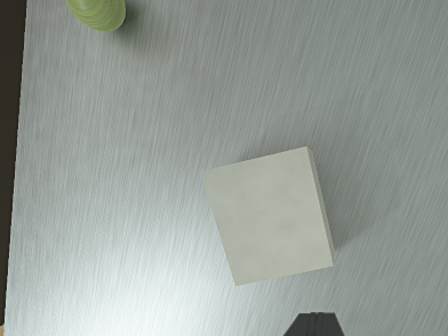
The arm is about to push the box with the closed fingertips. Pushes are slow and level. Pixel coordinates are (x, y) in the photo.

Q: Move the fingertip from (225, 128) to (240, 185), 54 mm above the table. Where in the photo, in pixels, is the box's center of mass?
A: (275, 216)

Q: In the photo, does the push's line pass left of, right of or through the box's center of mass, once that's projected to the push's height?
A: Left of it

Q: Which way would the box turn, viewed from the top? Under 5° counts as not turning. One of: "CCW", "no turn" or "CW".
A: CCW
